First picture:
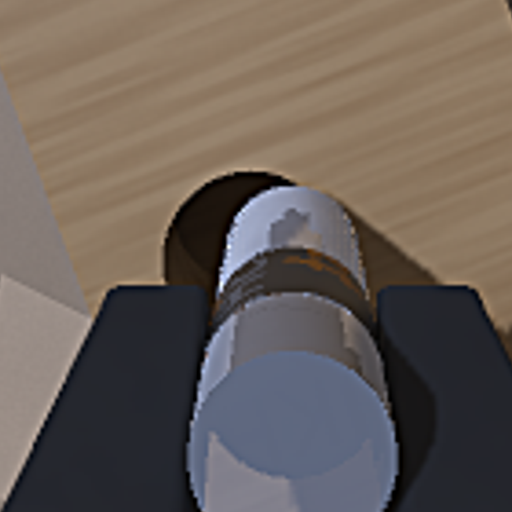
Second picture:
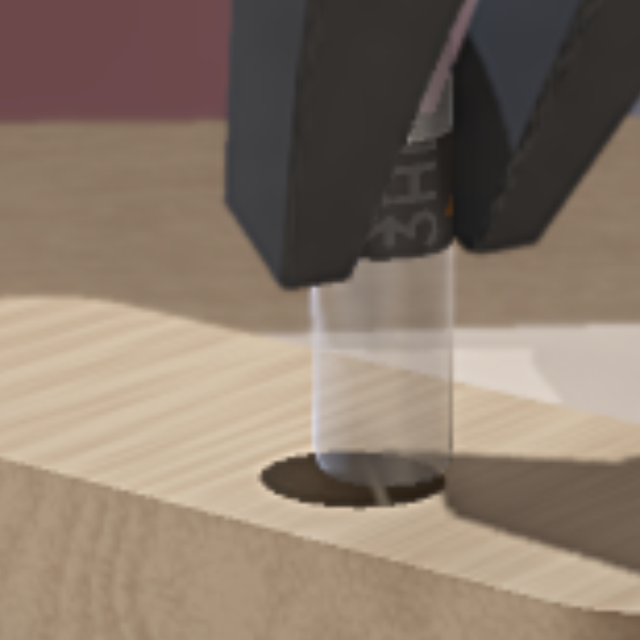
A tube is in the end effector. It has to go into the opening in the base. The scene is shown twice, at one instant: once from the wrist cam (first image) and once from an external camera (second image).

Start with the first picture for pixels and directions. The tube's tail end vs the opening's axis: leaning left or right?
Left

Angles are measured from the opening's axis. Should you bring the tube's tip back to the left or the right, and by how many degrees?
The left, 3°

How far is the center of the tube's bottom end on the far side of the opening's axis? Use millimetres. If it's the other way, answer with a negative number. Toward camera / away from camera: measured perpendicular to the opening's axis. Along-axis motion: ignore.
-1

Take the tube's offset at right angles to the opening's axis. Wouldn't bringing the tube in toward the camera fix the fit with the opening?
No

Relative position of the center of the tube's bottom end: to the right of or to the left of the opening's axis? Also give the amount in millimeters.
Right, 4 mm

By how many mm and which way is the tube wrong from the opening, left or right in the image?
4 mm right

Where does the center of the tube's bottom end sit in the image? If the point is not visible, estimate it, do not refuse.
(292, 249)

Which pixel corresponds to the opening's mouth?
(250, 259)

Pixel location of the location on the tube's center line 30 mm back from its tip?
(292, 394)

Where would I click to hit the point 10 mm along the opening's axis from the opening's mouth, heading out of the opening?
(251, 298)

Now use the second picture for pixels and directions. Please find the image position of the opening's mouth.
(353, 479)

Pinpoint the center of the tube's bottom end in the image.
(384, 465)

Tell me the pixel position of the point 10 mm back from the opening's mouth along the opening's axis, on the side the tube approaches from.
(356, 360)

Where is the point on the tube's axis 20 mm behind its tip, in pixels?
(382, 229)

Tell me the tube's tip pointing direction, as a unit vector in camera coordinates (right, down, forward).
[-0.02, 0.95, 0.31]

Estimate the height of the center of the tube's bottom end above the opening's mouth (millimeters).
0 mm

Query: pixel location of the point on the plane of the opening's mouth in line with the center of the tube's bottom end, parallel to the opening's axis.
(384, 469)

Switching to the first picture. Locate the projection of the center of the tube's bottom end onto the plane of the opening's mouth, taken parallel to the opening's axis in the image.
(292, 247)
